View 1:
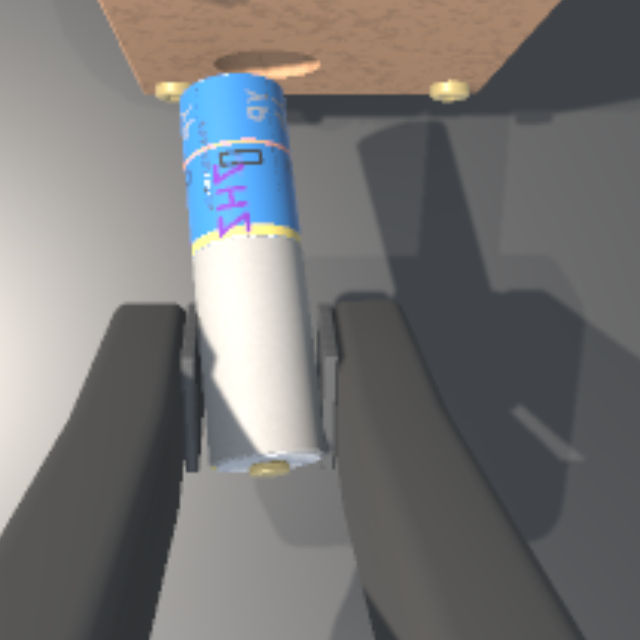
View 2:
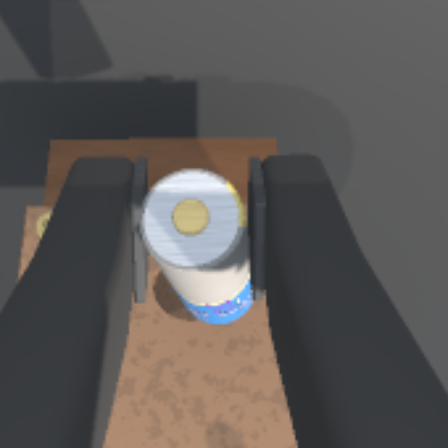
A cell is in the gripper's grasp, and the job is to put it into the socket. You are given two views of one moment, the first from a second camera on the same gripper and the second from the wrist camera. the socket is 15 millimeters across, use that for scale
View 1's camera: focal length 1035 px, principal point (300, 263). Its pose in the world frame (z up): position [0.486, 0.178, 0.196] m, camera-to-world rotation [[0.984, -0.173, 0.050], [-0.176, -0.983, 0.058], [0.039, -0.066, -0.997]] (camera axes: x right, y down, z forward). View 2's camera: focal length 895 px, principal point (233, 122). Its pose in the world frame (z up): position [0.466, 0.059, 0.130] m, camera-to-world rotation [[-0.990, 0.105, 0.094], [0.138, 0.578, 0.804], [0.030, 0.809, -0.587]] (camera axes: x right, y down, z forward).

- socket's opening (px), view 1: (267, 64)
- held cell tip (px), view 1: (231, 97)
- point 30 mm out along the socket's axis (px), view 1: (269, 278)
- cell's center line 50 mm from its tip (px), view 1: (268, 463)
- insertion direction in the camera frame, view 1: [-0.01, -1.00, 0.07]
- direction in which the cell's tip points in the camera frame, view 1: [-0.11, -0.94, 0.32]
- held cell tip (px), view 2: (218, 285)
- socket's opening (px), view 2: (191, 284)
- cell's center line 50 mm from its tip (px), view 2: (191, 218)
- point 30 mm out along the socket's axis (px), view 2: (190, 204)
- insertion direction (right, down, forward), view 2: [-0.03, 0.59, 0.81]
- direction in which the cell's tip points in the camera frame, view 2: [0.06, 0.35, 0.93]
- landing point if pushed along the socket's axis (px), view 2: (217, 297)
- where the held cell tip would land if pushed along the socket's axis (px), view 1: (231, 59)

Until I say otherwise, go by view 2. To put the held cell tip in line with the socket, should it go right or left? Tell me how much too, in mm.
left, 5 mm

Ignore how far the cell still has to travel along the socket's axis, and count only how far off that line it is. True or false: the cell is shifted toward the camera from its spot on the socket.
True

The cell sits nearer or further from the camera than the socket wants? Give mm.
Nearer, 3 mm.

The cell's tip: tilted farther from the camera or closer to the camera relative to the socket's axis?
farther

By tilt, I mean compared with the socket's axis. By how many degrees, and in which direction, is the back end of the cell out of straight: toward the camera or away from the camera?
15°, toward the camera
